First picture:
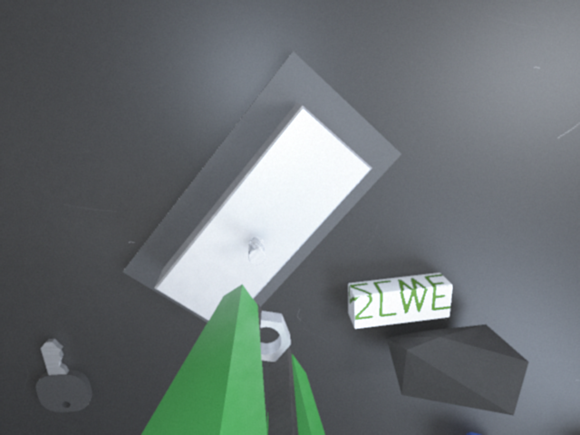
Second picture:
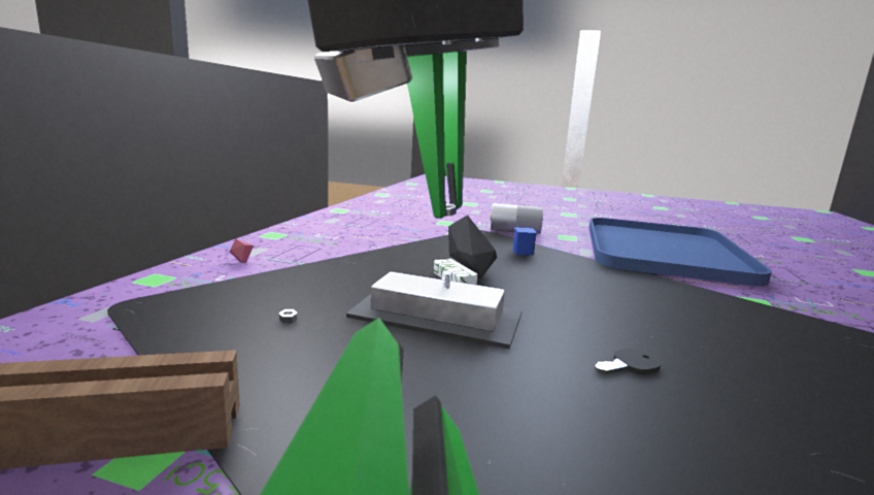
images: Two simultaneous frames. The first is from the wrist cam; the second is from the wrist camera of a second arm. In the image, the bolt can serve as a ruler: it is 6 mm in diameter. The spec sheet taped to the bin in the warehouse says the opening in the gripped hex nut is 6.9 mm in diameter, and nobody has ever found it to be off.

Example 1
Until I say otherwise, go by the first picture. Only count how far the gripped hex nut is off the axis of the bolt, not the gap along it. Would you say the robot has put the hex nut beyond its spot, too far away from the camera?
No

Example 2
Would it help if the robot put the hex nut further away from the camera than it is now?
Yes

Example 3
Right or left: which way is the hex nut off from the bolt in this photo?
It's off to the right.

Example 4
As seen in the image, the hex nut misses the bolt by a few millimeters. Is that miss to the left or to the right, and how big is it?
To the right, 2 mm

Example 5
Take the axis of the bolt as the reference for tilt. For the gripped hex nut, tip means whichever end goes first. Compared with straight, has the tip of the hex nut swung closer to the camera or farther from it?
farther
